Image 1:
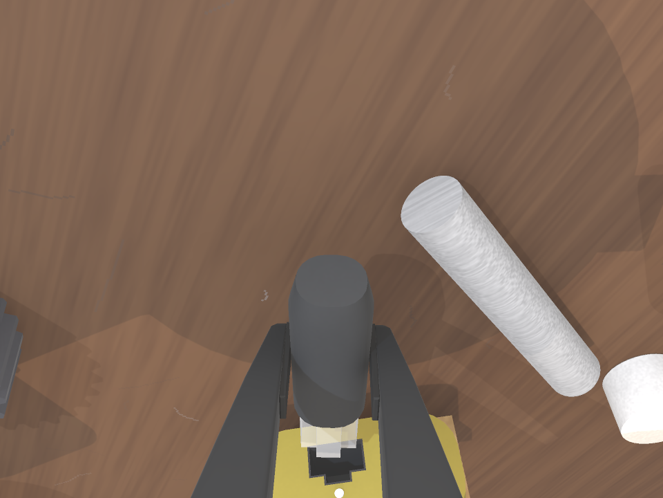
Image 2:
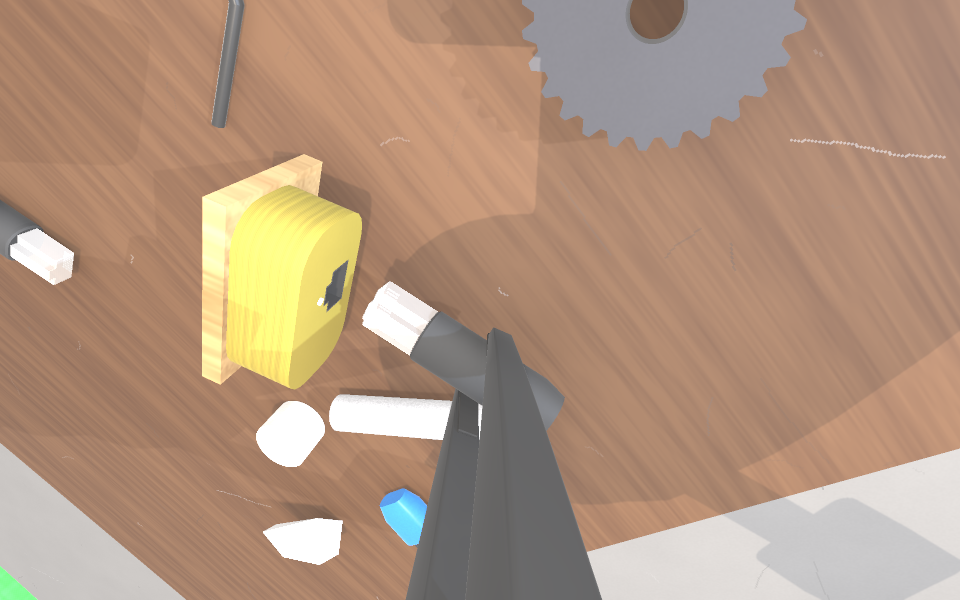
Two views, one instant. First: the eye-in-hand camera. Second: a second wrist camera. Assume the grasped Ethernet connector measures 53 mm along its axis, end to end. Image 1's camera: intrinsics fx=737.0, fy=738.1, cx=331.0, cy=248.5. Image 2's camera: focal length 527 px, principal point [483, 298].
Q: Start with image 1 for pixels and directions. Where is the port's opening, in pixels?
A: [336, 458]
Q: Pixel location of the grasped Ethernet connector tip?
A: [328, 433]
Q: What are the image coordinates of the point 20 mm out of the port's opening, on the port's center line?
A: [322, 411]
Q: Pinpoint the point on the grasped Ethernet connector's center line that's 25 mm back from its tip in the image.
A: [329, 372]
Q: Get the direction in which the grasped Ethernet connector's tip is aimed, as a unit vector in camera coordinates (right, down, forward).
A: [-0.01, 0.65, 0.76]
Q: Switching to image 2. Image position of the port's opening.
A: [337, 285]
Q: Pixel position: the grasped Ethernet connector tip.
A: [375, 302]
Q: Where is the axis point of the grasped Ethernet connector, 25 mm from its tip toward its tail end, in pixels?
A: [457, 355]
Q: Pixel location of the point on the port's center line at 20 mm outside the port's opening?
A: [407, 316]
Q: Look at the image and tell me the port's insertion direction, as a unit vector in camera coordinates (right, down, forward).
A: [-0.92, -0.39, 0.09]
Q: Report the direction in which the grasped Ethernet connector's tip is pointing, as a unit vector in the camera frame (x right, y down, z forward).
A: [-0.84, -0.54, 0.06]
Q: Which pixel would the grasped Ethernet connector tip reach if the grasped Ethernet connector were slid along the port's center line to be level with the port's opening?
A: [337, 285]
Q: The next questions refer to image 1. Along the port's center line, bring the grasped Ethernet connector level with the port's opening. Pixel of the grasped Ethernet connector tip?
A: [335, 458]
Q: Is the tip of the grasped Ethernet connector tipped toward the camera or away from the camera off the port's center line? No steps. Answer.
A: away
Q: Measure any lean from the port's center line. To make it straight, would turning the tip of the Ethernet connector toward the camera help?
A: Yes
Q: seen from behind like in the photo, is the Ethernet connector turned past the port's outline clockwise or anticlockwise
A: clockwise
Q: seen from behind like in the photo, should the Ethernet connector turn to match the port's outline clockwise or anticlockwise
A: anticlockwise
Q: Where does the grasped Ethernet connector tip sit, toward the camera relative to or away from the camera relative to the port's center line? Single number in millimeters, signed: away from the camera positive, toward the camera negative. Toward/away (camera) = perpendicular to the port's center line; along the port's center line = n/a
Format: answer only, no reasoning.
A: 0.0
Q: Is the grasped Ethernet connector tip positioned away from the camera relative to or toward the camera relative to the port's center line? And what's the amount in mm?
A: 0.0 mm
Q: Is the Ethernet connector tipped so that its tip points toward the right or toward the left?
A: Its tip points toward the left.
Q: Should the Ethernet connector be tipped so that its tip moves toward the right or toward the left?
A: Its tip should move toward the right.
